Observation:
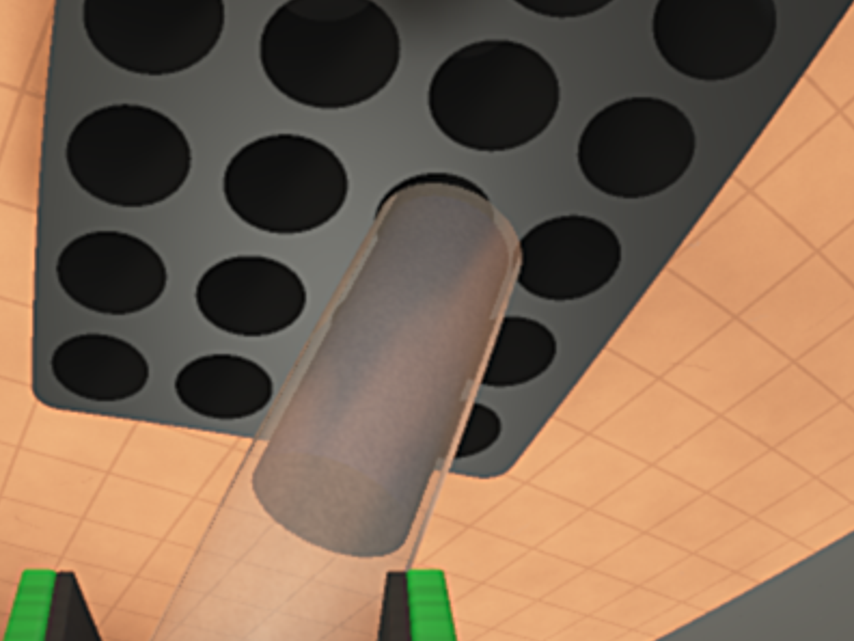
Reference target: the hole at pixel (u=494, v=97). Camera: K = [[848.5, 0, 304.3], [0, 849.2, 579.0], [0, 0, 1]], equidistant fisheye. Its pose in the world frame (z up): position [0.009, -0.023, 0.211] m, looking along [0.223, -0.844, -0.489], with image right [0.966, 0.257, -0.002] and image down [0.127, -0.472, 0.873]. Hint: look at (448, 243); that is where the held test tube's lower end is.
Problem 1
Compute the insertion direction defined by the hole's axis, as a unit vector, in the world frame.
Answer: [0.00, 0.00, -1.00]
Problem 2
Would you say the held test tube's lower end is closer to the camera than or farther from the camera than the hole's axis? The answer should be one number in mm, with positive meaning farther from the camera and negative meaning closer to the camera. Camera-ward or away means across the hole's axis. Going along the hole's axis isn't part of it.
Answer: 3
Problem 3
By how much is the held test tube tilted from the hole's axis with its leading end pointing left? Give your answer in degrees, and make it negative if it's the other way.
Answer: -20.5
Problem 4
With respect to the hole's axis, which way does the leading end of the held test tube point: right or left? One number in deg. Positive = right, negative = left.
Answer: 20.5
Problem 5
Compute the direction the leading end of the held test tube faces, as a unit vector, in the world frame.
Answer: [0.35, 0.11, -0.93]
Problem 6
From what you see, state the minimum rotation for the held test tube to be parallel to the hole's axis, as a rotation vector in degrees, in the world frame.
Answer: [-7, 20, 0]
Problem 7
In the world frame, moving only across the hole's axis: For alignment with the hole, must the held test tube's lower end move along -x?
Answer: No
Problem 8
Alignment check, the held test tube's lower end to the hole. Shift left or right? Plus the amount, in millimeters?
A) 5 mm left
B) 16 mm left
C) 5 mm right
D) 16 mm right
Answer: D
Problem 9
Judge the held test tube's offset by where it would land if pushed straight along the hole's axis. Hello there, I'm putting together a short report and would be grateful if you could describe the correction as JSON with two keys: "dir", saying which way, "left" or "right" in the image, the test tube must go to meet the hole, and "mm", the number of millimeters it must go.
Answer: {"dir": "right", "mm": 16}
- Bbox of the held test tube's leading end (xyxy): [384, 187, 514, 295]
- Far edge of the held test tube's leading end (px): (461, 295)
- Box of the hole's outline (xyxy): [428, 39, 559, 151]
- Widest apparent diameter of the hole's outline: 132 px
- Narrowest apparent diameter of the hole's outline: 111 px
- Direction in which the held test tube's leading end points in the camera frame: [0.37, -0.82, 0.44]
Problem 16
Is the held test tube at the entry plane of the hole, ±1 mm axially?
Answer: No
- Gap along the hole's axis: 41 mm
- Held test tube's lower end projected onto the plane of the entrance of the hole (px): (425, 126)
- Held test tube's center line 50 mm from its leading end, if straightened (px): (486, 470)
